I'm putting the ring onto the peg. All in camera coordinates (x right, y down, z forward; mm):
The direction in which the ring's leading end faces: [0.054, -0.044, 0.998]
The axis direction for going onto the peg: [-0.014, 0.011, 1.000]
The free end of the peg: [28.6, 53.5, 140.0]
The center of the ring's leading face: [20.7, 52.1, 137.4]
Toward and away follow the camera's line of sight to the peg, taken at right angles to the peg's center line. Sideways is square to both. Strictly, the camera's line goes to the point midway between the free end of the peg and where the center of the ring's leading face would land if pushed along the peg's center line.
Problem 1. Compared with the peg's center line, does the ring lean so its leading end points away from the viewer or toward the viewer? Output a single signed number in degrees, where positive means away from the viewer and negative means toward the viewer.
-1
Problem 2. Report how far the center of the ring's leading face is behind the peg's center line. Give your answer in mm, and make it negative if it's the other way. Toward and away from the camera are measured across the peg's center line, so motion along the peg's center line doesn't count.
-4.9
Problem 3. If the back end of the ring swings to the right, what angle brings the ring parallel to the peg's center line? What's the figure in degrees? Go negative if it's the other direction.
5
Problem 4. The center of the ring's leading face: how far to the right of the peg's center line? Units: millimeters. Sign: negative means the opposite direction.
-6.4
